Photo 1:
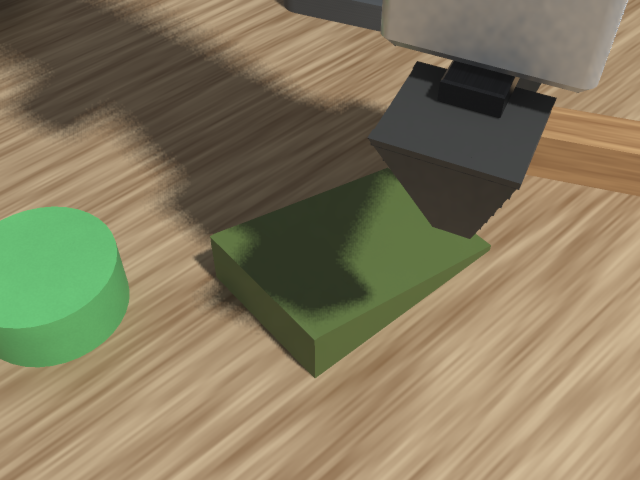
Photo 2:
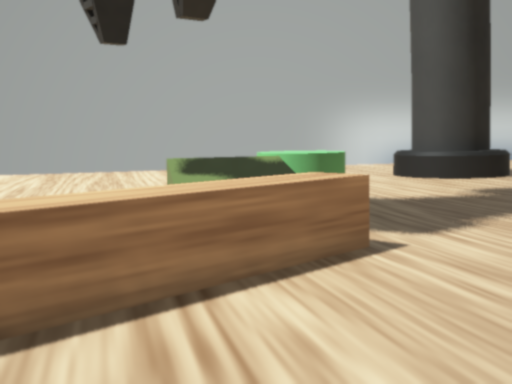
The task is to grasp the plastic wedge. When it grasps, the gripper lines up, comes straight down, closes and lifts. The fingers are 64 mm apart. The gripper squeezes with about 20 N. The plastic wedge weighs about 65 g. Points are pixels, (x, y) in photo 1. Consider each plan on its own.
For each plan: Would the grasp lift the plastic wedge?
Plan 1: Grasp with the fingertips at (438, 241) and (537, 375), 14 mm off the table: No
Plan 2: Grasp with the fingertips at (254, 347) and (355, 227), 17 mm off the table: No
